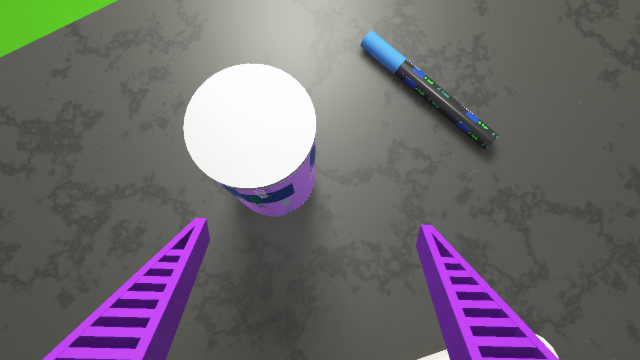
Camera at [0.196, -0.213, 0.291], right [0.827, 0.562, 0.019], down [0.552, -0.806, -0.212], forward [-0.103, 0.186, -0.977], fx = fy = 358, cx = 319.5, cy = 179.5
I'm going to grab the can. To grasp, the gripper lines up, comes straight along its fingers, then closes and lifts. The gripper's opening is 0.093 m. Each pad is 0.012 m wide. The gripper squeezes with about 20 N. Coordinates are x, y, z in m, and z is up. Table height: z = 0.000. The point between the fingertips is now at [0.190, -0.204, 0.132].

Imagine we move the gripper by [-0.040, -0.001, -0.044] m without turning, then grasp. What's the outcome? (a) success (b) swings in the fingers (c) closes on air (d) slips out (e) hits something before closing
d

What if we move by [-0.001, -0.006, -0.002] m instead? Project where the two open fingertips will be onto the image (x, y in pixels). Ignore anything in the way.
[199, 238] and [408, 244]

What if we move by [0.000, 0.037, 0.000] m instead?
[258, 162] and [458, 168]
